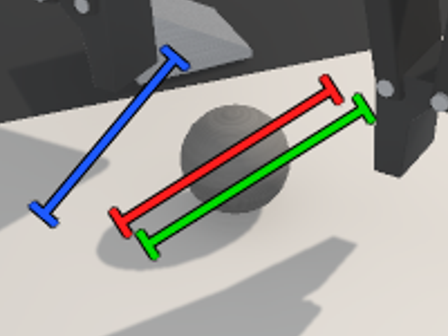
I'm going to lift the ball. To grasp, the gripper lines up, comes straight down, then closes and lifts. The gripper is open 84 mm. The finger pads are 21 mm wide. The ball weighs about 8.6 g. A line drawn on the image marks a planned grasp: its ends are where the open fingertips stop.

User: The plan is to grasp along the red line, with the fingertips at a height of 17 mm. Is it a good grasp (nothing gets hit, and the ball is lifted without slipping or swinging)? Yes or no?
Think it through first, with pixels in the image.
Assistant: Open fingertips: (120, 222) and (331, 89)
Way in: clear.
The fingers overlap it by 13 mm from their tips.
Width at the pads: 29 mm
Once gripped, the pads press on it about 10° from head-on.
Weight: about 8.6 g
Center of mass: (235, 159), 0 mm horizontally from the middle of where it's gripped
The pads can hold that.
Answer: Yes
